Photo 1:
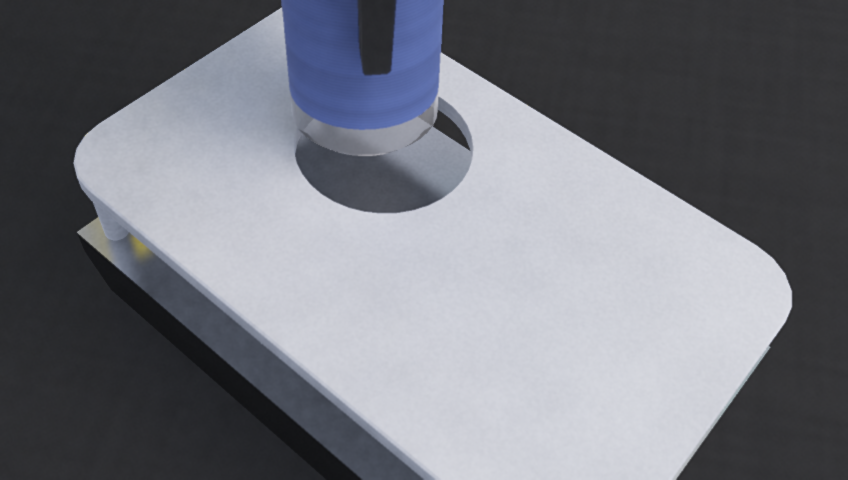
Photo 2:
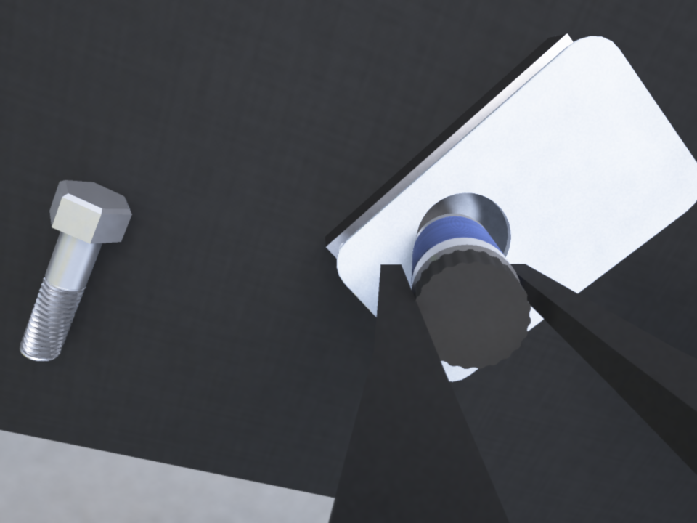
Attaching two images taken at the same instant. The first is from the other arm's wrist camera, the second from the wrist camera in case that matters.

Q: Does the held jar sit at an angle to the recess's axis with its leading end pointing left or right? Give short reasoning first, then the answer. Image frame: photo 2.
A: Leading end at (451, 250)
50 mm back along its center line: (465, 296)
If it were straight, that would be at (491, 296)
The difference has a component of 25.6 px left
At about 3.81 px/mm, that's 25.6 / 3.81 = 6.7 mm
Its back end leans asin(6.7 / 50) = 8° that way, so its leading end points right
Answer: right
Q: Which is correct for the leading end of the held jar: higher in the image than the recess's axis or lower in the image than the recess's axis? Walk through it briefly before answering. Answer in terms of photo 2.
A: Leading end at (451, 250), recess at (463, 240)
Gap along the axis ≈ 3.1 mm
Pushed straight in, it lands at (449, 248)
Its miss has a component of 8.6 px toward the bottom of the picture
Scale that way ≈ 2.62 px/mm
Offset = 8.6 / 2.62 = 3.3 mm
Answer: lower
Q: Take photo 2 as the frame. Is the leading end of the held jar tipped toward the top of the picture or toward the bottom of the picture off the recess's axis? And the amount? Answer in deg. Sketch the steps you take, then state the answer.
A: Leading end at (451, 250)
50 mm back along its center line: (465, 296)
If it were straight, that would be at (491, 296)
The difference has a component of 0.8 px toward the bottom of the picture
At about 3.61 px/mm, that's 0.8 / 3.61 = 0.2 mm
Its back end leans asin(0.2 / 50) = 0° that way
Answer: 0°
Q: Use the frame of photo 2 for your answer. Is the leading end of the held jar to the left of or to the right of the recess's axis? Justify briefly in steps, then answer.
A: Leading end at (451, 250), recess at (463, 240)
Gap along the axis ≈ 3.1 mm
Pushed straight in, it lands at (449, 248)
Its miss has a component of 12.9 px left
Scale that way ≈ 2.69 px/mm
Offset = 12.9 / 2.69 = 4.8 mm
Answer: left
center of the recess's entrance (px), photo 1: (384, 143)
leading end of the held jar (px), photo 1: (365, 116)
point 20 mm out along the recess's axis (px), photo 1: (386, 66)
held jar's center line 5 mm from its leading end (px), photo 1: (364, 95)
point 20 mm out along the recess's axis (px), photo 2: (477, 253)
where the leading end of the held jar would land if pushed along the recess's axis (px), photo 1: (365, 127)
